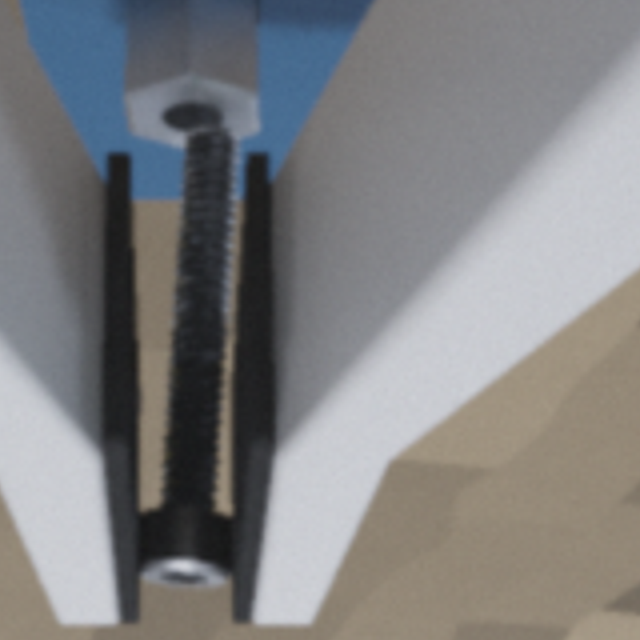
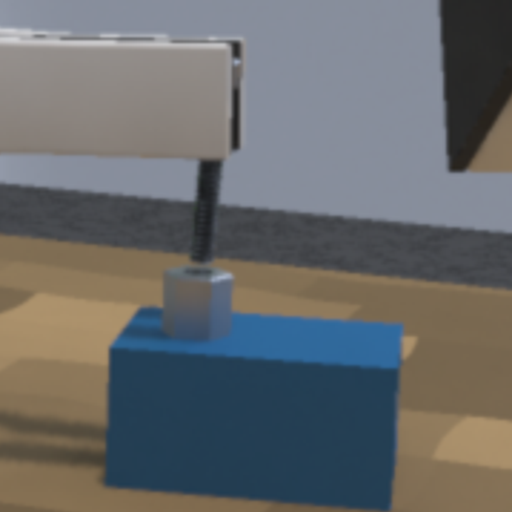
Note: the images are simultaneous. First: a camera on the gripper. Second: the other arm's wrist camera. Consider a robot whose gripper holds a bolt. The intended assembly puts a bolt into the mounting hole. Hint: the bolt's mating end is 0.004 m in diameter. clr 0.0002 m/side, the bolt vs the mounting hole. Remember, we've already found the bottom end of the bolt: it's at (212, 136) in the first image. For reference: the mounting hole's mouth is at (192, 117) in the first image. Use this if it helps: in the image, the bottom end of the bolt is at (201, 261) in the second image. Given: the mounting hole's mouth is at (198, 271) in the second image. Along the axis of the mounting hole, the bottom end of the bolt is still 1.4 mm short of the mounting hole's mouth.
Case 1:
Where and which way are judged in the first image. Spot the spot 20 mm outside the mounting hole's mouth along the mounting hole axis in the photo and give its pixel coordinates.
(188, 385)

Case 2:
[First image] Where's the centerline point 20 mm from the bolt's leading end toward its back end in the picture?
(194, 411)

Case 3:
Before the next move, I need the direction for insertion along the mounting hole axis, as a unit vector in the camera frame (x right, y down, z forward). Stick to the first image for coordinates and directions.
[0.02, -0.96, 0.28]

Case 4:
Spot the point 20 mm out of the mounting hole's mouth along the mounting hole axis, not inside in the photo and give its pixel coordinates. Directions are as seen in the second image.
(203, 140)

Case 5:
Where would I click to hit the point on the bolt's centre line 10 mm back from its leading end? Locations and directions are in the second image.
(207, 196)

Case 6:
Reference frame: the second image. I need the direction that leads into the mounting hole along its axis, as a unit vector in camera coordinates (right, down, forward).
[-0.03, 0.99, 0.12]

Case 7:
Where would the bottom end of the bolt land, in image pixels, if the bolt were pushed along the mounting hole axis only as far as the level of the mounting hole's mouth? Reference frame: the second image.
(201, 270)

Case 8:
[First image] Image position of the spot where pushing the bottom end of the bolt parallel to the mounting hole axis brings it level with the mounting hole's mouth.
(212, 119)

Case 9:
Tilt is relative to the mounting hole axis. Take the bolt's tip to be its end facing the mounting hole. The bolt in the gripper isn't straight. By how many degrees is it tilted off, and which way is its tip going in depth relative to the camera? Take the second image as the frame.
3°, tip away from the camera

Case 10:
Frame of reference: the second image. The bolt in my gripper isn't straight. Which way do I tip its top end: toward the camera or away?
Away from the camera.

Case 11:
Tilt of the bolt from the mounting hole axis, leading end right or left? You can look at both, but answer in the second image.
left

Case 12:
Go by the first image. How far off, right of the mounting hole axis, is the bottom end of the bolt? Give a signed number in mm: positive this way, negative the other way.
1

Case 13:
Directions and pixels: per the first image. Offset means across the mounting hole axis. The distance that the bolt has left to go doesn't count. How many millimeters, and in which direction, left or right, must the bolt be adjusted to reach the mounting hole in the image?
1 mm, left
